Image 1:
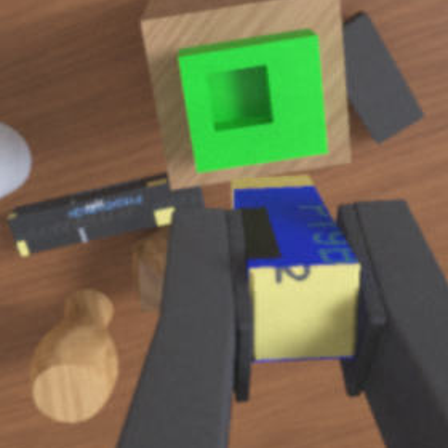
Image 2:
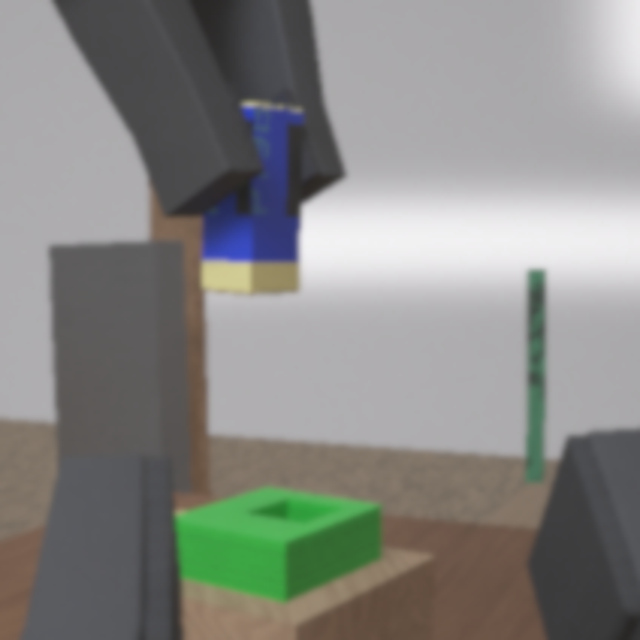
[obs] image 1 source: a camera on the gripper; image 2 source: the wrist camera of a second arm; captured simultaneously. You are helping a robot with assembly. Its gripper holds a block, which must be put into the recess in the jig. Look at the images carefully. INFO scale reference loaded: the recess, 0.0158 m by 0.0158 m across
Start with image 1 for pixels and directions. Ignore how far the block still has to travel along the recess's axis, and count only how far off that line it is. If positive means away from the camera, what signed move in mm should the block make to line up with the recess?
-11 mm
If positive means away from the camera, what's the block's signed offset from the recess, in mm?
+11 mm
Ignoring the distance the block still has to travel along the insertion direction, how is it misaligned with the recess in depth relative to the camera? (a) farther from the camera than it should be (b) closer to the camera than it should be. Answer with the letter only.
a
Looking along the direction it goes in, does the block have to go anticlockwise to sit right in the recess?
Yes
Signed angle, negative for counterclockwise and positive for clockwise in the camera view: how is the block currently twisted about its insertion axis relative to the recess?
6°
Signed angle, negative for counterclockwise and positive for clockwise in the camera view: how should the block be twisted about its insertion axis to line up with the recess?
-6°
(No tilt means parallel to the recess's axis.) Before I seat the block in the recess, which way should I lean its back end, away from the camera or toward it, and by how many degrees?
Away from the camera, by 3 degrees.
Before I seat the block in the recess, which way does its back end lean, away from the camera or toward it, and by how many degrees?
Toward the camera, by 3 degrees.
